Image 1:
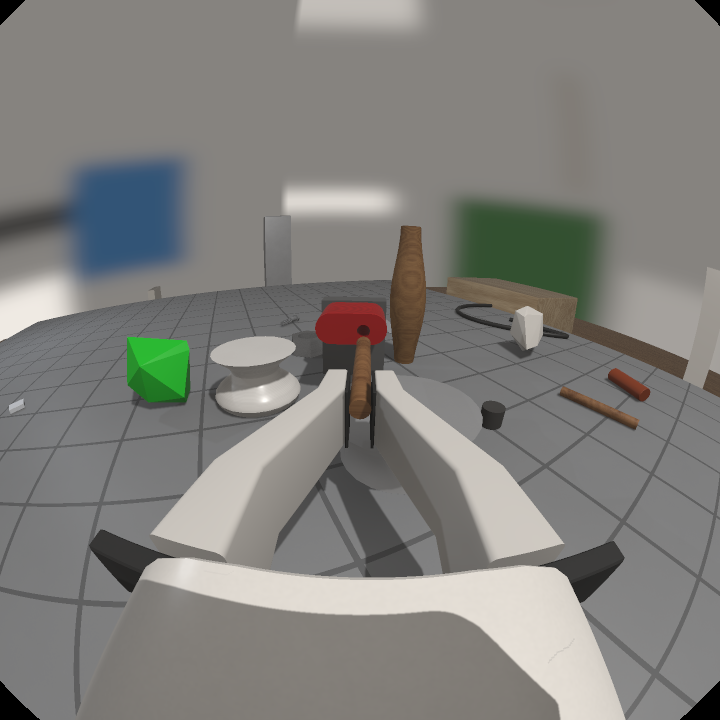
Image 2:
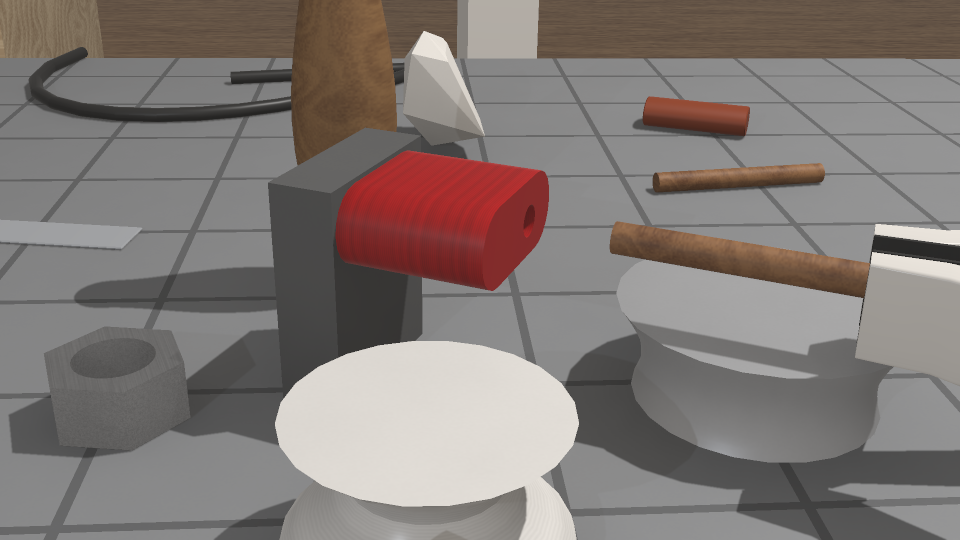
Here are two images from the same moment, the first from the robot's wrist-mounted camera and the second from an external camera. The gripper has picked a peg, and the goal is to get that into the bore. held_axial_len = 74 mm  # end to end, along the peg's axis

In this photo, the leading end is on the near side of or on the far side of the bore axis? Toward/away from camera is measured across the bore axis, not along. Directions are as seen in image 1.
Far side

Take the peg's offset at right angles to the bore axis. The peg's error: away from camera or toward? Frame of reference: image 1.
Away from the camera.
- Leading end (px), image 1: [363, 343]
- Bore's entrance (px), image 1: [363, 331]
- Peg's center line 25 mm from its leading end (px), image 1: [362, 359]
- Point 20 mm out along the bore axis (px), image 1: [362, 340]
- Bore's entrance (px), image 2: [529, 220]
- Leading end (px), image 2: [614, 237]
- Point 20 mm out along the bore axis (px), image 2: [603, 233]
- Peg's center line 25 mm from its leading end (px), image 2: [713, 254]
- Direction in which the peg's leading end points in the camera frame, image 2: [-0.93, -0.17, 0.33]
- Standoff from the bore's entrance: 22.6 mm
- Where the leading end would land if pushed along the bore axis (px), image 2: [529, 223]
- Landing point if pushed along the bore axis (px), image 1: [364, 332]
